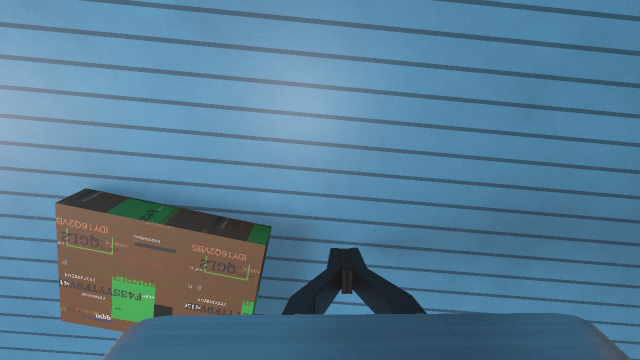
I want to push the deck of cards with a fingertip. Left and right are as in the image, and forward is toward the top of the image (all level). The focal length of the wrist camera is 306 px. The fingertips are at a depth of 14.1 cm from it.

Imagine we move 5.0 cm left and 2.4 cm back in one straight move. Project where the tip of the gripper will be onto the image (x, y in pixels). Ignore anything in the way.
(239, 300)

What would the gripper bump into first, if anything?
The deck of cards

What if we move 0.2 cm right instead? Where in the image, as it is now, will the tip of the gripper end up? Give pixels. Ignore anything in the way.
(347, 258)

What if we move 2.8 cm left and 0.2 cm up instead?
(282, 260)

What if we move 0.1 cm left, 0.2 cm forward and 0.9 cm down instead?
(341, 245)
